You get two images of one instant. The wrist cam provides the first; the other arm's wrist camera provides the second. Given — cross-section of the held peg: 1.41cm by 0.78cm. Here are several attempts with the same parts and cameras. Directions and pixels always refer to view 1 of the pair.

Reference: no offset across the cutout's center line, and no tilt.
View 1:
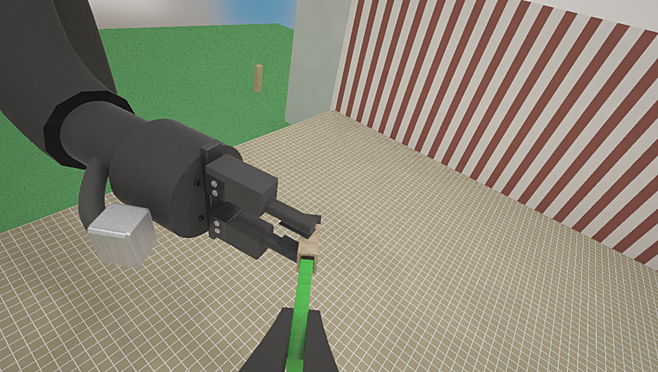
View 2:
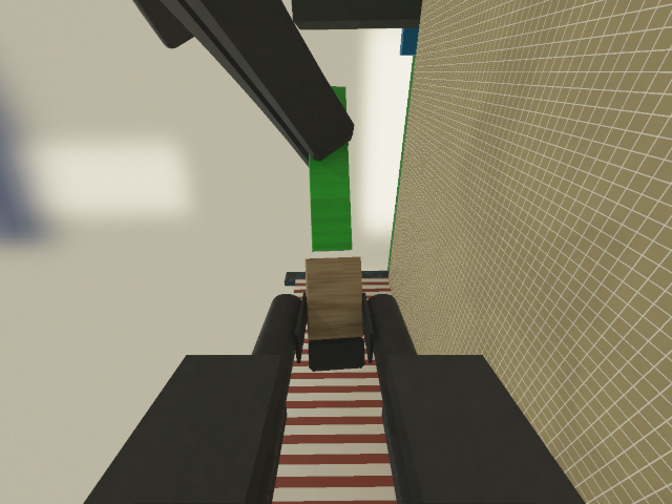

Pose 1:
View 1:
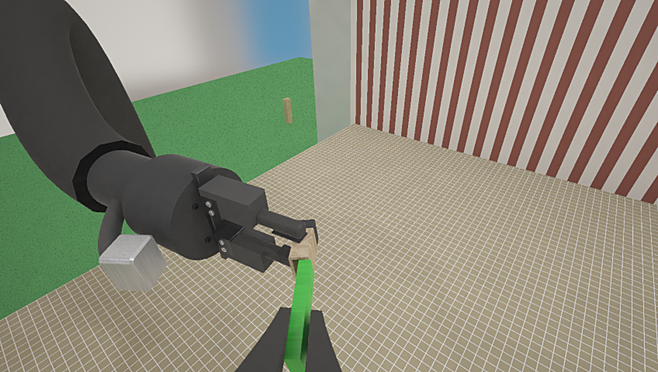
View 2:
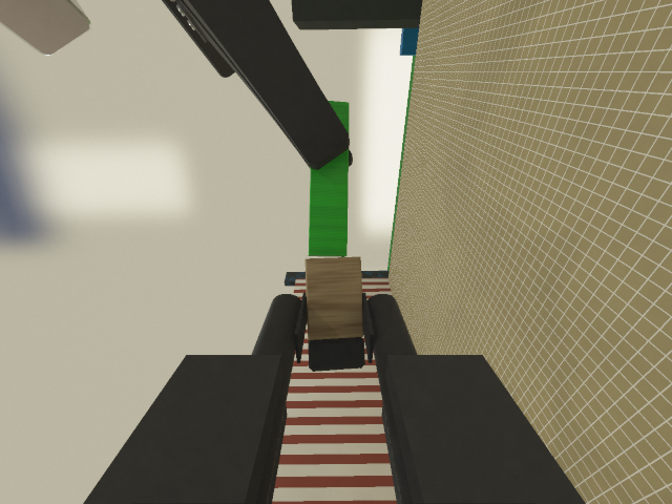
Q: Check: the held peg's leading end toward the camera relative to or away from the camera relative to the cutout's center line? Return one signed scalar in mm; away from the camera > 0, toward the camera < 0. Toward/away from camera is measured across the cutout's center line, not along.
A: -2.6
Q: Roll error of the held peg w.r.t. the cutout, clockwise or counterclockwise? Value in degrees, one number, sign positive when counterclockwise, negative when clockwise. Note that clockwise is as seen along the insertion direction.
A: 1
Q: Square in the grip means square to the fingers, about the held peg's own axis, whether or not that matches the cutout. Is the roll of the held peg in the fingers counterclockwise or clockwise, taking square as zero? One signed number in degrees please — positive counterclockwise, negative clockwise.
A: 14
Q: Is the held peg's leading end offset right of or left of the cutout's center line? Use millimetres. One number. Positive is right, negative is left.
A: 3.5
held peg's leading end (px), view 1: (306, 267)
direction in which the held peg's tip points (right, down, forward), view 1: [0.04, -0.59, 0.81]
